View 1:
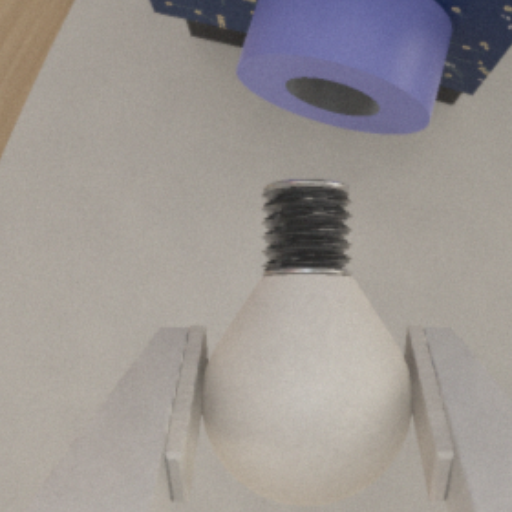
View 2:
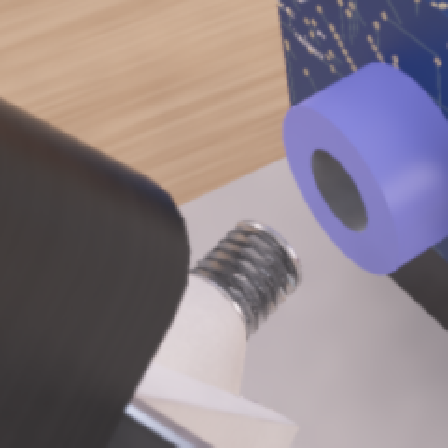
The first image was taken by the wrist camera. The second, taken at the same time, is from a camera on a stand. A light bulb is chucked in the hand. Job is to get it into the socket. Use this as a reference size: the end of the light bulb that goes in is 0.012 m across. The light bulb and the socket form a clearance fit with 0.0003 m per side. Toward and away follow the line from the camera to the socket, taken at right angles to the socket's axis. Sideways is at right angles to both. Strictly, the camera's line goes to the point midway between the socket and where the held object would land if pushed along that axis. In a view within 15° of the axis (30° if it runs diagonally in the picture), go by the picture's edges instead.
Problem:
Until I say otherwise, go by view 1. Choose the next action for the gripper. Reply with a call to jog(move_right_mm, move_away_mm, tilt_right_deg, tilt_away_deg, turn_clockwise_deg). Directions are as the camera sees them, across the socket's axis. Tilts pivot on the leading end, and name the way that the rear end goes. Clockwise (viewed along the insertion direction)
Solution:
jog(0.0, -3.8, -15, 1, 0)
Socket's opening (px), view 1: [332, 97]
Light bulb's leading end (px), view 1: [306, 187]
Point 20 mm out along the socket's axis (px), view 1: [290, 244]
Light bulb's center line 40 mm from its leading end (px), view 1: [306, 492]
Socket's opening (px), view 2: [338, 191]
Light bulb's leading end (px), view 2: [270, 253]
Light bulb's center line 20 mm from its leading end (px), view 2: [168, 354]
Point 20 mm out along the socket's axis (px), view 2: [214, 265]
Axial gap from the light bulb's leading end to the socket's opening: 11.7 mm
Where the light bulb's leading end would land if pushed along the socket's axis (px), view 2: [340, 210]
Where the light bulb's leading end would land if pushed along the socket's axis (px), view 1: [329, 105]
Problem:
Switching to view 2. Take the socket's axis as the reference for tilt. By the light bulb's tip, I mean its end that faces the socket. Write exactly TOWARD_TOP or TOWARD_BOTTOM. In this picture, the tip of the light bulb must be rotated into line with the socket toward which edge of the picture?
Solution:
TOWARD_BOTTOM
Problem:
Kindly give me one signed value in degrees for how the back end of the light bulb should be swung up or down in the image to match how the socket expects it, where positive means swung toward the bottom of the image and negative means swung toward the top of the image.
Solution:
-12°
